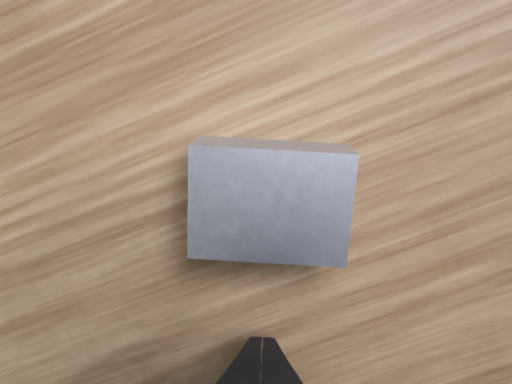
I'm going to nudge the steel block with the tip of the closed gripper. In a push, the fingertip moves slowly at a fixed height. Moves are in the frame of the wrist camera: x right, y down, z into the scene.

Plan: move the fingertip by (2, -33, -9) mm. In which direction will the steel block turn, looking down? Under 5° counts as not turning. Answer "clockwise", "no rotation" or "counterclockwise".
no rotation
